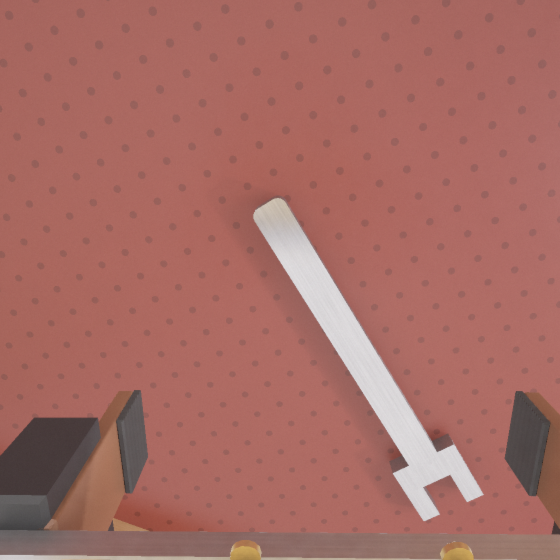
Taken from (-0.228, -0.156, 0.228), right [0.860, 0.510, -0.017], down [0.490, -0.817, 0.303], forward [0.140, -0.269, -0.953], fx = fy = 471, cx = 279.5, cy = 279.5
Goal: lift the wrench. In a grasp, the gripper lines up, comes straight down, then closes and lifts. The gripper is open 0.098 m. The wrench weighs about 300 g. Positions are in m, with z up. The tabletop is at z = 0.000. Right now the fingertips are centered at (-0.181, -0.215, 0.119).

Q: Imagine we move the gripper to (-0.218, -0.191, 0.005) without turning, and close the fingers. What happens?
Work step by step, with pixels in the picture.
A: Open fingertips: (165, 209) and (371, 208)
Their height above the table: 0.005 m
Way in: clear.
The fingers overlap it by 0.005 m from their tips.
Width at the pads: 0.022 m
Once gripped, the pads press on it about 15° from head-on.
Weight: about 300 g
Center of mass: (375, 381), 0.103 m horizontally from the middle of where it's gripped
That's more twist than the pads can resist.
Answer: It swings in the fingers, since they grip too far from its center of mass.

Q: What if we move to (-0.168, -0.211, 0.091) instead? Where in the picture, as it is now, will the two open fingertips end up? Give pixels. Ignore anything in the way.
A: (210, 383) and (511, 384)

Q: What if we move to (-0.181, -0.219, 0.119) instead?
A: (139, 432) and (500, 434)

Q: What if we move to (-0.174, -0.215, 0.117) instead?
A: (170, 432) and (527, 433)
